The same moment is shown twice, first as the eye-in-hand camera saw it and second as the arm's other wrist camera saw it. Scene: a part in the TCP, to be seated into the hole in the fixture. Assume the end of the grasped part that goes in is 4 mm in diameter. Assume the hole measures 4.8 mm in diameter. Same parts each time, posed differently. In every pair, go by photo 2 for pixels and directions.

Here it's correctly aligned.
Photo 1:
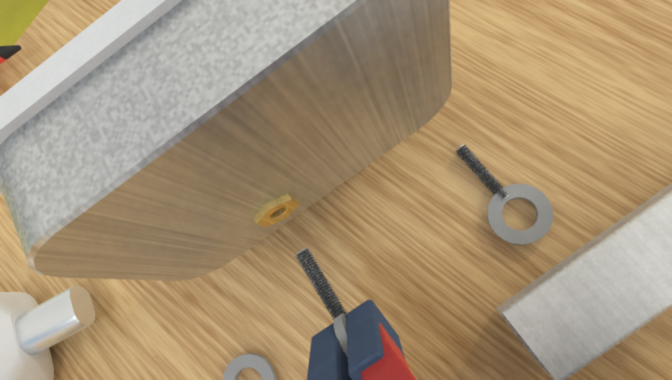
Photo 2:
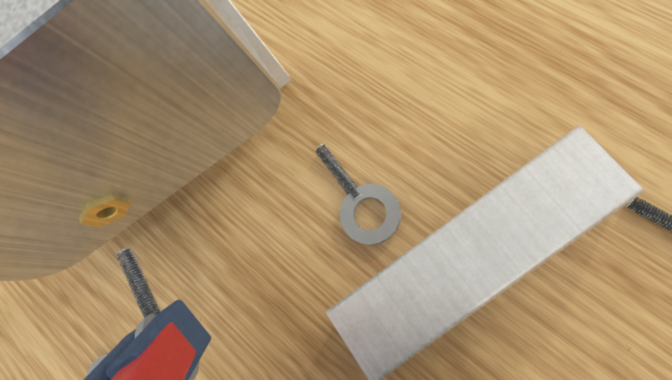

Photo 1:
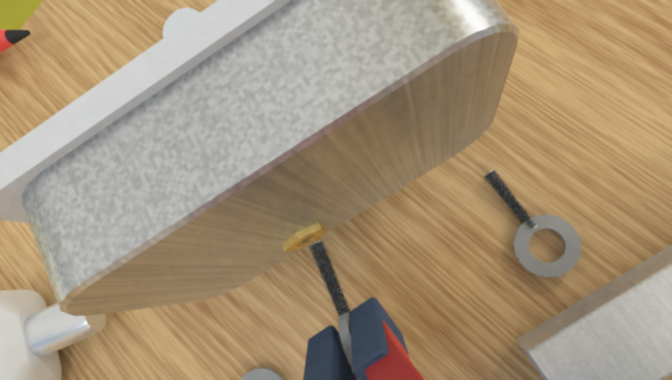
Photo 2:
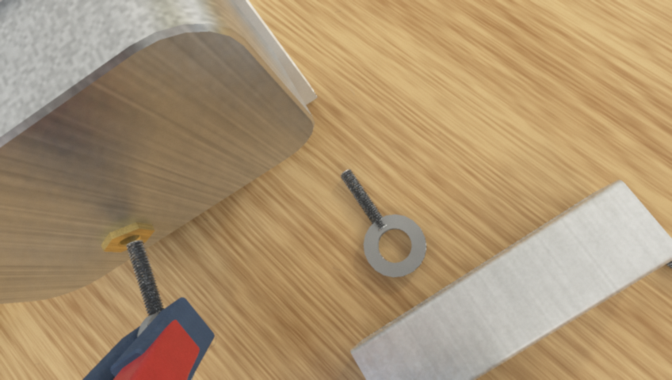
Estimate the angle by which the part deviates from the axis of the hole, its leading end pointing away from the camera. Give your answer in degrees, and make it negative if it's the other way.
-5
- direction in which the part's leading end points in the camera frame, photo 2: [-0.39, -0.89, 0.22]
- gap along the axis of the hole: 2.0 mm

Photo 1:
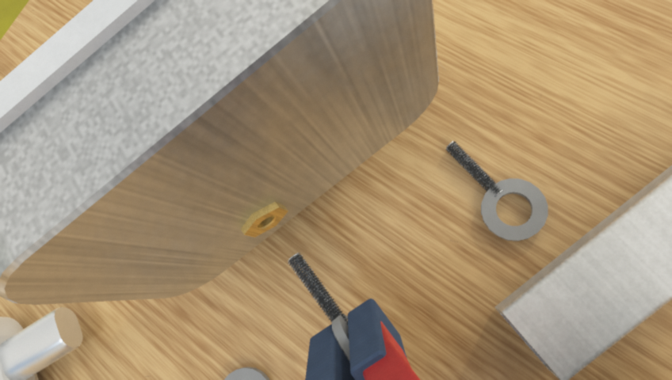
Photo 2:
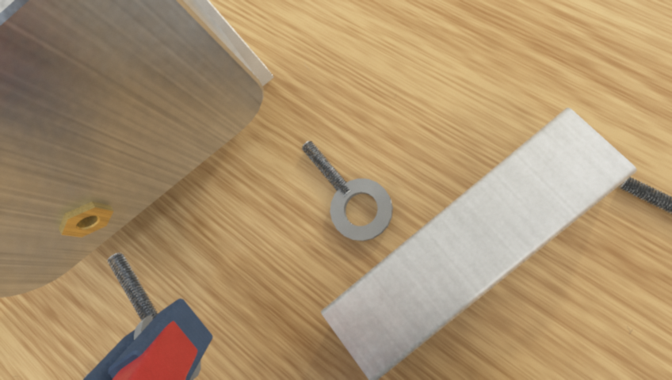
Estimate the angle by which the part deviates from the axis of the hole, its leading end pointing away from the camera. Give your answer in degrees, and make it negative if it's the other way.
0
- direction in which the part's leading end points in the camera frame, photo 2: [-0.60, -0.75, 0.28]
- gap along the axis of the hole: 10.0 mm

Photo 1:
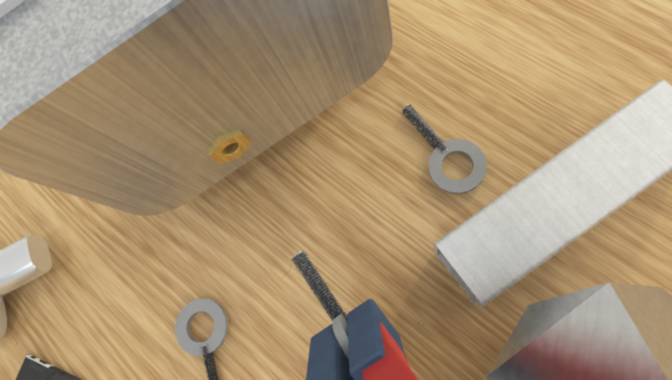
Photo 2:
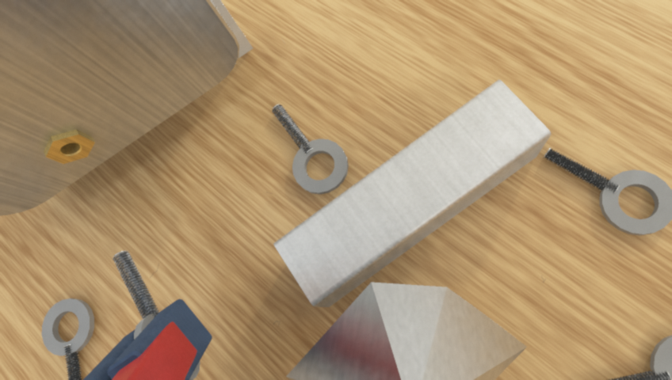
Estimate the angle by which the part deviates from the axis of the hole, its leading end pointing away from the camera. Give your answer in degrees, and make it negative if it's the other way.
2
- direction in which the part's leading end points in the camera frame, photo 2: [-0.56, -0.76, 0.32]
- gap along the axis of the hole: 34.4 mm

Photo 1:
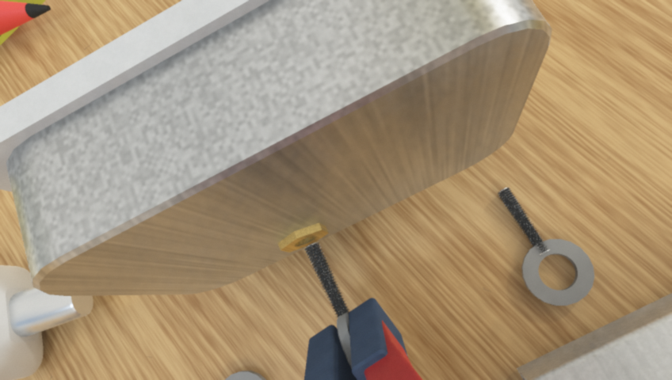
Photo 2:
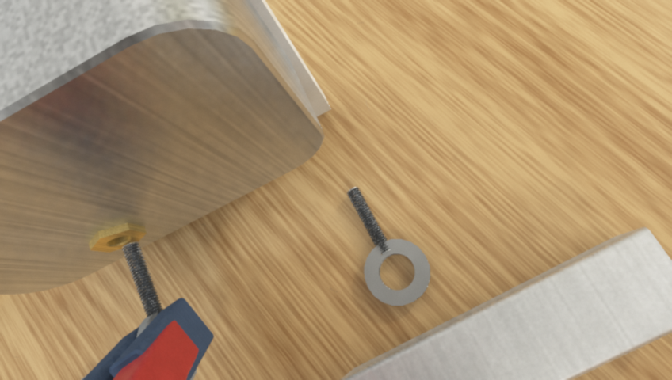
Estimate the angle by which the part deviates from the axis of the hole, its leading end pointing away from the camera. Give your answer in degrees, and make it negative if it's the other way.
-3
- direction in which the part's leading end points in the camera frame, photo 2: [-0.43, -0.87, 0.23]
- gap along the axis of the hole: 0.7 mm
